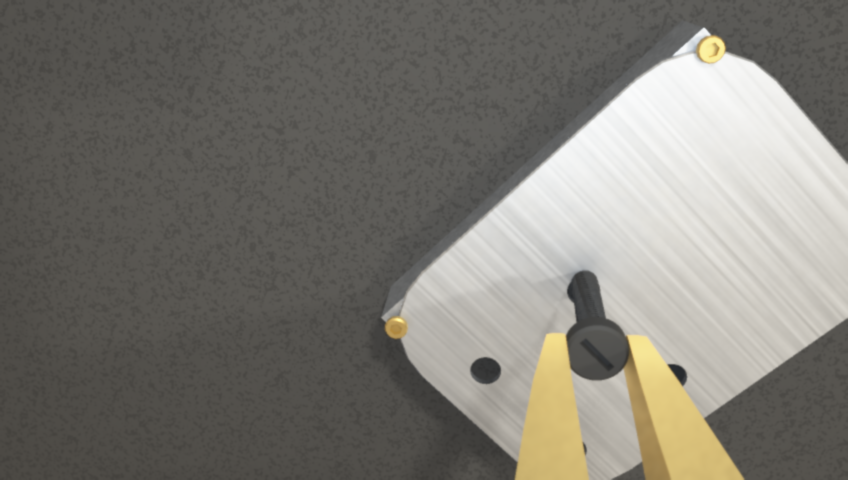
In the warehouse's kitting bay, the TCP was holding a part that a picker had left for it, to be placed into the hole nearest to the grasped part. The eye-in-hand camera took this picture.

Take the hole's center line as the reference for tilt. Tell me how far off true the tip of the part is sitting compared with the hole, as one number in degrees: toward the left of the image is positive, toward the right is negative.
-2°

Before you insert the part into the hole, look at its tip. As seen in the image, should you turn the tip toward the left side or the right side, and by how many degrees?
The left side, 2 degrees

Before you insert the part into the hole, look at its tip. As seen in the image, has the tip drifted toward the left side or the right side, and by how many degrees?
The right side, 2 degrees

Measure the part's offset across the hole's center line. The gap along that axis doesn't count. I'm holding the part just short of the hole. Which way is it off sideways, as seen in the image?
Right.

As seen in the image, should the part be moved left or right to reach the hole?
Left

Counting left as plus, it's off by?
-0.7 mm

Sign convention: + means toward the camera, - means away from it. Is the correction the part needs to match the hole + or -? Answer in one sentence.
The correction is -.

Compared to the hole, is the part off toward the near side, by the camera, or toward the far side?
Toward the near side, 2.2 mm.

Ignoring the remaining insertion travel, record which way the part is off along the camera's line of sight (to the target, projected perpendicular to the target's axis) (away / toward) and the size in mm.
Toward, 2.2 mm
